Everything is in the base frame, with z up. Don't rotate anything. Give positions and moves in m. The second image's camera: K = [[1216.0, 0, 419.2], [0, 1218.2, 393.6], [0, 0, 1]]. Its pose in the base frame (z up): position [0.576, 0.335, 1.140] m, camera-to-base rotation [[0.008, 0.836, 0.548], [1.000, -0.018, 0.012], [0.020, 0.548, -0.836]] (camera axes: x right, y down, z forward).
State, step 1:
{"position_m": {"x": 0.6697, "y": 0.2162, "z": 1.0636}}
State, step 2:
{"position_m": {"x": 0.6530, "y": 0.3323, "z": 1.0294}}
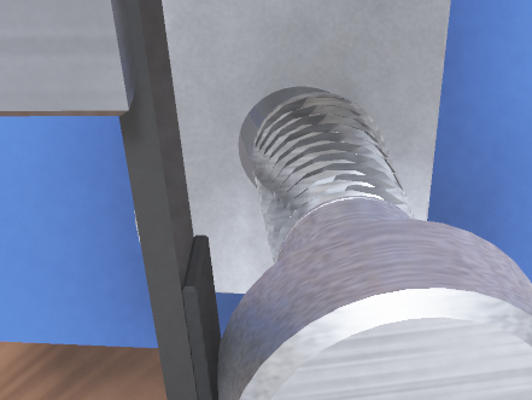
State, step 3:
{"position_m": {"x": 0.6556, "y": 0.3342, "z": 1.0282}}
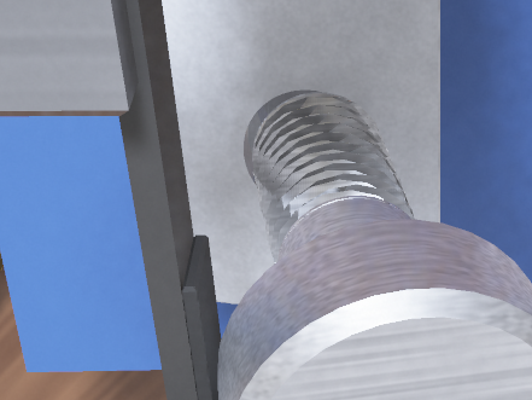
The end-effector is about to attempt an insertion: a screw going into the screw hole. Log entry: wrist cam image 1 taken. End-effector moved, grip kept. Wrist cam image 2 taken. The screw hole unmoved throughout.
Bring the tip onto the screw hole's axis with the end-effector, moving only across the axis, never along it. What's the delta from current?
{"x": 0.0036, "y": -0.0020, "z": 0.0000}
